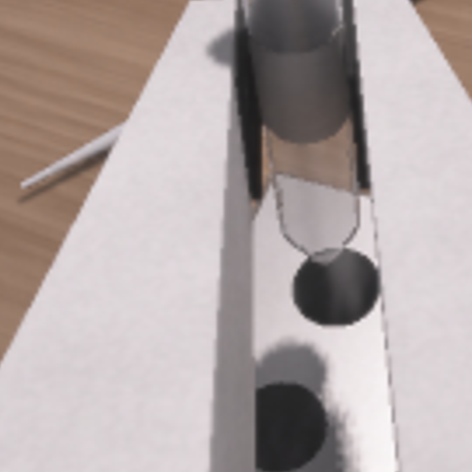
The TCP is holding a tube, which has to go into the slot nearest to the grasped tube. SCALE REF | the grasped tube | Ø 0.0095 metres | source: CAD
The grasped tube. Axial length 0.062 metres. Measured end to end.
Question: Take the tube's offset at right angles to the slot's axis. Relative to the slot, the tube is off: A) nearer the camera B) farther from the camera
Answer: A
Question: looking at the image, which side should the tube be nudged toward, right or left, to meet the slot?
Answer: right
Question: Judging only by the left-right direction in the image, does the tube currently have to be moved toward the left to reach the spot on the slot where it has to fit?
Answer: No
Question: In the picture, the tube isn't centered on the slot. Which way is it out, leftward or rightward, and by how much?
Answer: Leftward, 1 mm
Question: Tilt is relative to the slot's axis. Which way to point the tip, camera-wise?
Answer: Toward the camera.
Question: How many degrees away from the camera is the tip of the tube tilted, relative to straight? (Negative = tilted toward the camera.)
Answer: 2°
